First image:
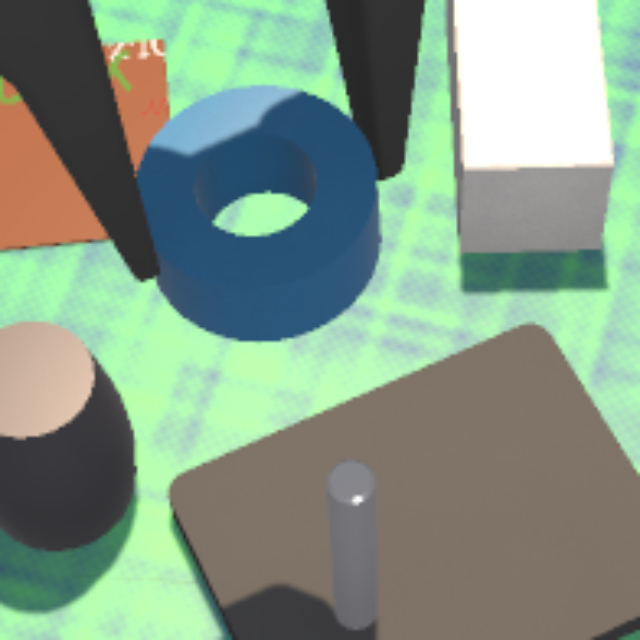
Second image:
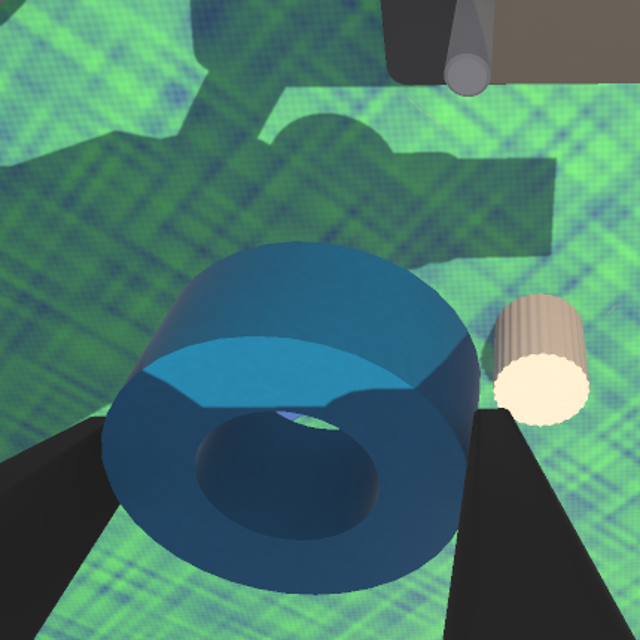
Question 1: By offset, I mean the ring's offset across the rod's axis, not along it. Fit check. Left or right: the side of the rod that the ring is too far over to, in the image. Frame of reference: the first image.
Left
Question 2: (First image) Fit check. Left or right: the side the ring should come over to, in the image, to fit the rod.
Right
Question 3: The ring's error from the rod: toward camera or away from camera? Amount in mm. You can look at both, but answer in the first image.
Toward camera, 3.1 mm.
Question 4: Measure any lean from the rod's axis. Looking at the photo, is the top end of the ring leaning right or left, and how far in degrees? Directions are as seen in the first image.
Left, 2°
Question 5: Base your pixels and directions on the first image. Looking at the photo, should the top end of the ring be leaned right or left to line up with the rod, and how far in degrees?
Right, 2°
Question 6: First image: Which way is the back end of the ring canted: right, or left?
It's canted left.
